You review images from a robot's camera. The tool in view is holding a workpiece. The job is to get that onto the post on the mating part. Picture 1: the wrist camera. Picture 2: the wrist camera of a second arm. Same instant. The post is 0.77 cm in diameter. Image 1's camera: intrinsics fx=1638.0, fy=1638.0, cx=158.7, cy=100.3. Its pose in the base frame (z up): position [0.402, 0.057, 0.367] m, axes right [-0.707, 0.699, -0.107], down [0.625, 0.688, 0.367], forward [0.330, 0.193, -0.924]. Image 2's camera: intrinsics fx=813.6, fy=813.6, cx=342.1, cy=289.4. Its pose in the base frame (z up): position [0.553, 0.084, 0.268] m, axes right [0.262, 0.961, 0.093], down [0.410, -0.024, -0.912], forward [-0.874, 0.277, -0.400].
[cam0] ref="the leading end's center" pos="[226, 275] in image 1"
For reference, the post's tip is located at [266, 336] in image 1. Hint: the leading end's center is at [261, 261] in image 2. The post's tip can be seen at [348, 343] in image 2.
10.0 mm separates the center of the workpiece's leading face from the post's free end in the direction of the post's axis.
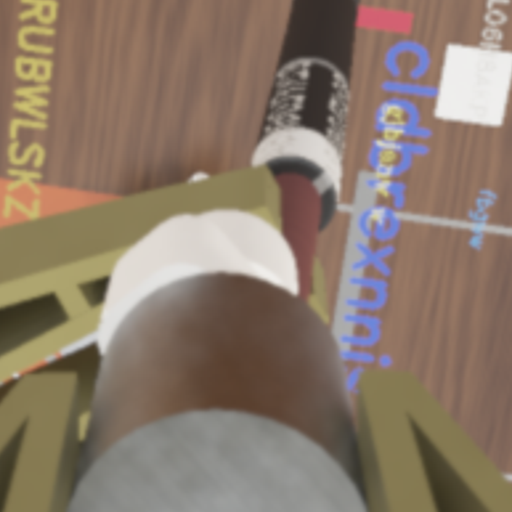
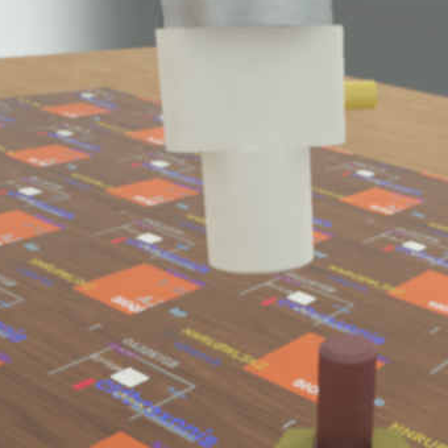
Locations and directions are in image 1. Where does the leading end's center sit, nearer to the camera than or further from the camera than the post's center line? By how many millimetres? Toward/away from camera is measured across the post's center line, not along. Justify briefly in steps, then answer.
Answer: Image 1: leading end at [226, 275], post at [266, 336]
Image 2: leading end at [261, 261], post at [348, 343]
Let g be the gap along the axis, d the offset away from image 1's camera, and s the offset to the right in image 1
s ≈ -5.0 mm
In image 1 it looks -4.9 mm out along the axis: 0.46 g + 0.89 d + 0.03 s = -4.9
In image 2 it looks 10.0 mm out along the axis: 0.88 g - 0.28 d + 0.37 s = 10.0
Solving: g = 10.1 mm, d = -10.6 mm
Answer: nearer, 10.6 mm

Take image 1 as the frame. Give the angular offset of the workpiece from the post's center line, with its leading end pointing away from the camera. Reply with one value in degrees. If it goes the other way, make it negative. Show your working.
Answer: If it were straight, the workpiece would be seen about 25° from end-on
It's seen about 18° from end-on
Its tail end leans 25 - 18 = 7° nearer to the camera, so its leading end points further from the camera
Answer: 7

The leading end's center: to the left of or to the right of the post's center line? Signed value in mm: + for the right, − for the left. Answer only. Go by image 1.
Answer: -5.0
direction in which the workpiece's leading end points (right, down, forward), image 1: [0.05, -0.21, 0.98]
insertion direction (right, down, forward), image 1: [0.14, -0.32, 0.94]
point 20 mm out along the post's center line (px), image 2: [353, 194]
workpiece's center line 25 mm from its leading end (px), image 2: [250, 55]
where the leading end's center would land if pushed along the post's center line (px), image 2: [262, 331]
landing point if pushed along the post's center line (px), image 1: [237, 234]
